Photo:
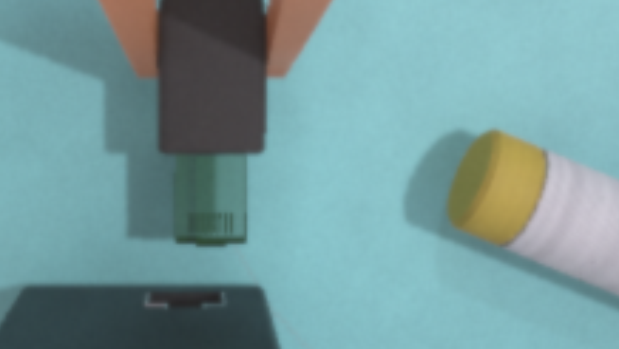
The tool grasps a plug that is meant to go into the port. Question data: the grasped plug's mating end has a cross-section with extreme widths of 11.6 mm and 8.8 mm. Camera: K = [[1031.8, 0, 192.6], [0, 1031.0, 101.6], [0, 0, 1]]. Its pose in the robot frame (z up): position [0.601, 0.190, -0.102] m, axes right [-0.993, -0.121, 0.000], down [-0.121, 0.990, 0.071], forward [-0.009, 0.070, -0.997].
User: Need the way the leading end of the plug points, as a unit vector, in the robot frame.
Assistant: [-0.12, 0.99, 0.00]
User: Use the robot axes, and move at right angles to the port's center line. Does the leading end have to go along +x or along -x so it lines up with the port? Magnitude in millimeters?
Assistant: +x, 4.1 mm
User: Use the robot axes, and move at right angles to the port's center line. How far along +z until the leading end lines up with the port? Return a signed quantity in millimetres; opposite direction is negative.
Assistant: -0.8
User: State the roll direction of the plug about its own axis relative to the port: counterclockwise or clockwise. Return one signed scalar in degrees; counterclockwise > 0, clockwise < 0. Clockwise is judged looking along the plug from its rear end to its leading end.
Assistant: 0
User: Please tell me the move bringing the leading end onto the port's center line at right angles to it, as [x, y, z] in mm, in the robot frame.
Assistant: [4.1, 0.5, -0.8]
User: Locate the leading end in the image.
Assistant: x=210, y=240
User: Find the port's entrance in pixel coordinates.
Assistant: x=185, y=298
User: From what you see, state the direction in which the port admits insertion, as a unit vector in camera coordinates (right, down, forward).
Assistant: [0.00, 1.00, 0.07]
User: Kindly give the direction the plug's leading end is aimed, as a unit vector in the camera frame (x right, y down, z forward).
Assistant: [0.00, 1.00, 0.07]
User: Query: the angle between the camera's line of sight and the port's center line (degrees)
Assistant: 75°
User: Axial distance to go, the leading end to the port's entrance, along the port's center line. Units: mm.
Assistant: 9.9 mm
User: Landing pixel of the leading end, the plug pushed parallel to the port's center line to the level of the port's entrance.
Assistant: x=210, y=299
